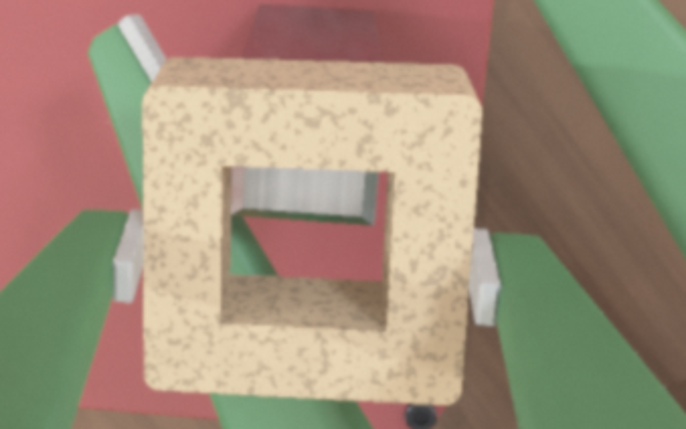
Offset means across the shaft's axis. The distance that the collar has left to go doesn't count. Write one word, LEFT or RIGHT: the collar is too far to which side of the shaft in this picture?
RIGHT

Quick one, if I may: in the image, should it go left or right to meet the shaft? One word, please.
left

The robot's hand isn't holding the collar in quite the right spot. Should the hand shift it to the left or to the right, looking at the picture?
It should shift it to the left.

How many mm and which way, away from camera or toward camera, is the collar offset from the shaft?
7 mm away from the camera.

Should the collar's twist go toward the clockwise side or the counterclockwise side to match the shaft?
clockwise

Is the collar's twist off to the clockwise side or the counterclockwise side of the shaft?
counterclockwise

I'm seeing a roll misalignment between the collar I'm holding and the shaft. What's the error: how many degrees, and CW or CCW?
2° CCW
